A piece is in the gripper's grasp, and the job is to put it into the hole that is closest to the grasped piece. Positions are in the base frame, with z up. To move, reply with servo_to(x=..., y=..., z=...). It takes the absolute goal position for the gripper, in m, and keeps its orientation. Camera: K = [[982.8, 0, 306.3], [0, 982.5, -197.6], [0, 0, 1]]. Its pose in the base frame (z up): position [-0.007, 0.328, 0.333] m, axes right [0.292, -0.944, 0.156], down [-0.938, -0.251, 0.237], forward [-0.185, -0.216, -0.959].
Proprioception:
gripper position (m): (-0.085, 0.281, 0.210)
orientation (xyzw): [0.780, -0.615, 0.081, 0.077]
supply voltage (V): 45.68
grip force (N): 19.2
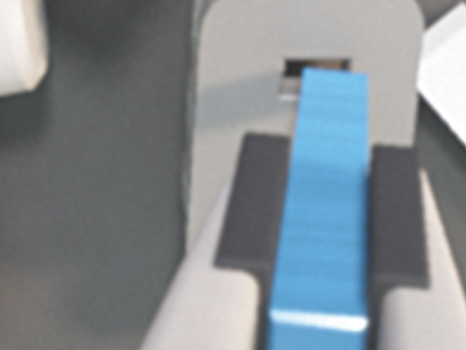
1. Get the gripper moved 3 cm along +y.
servo_to(x=-0.085, y=0.311, z=0.210)
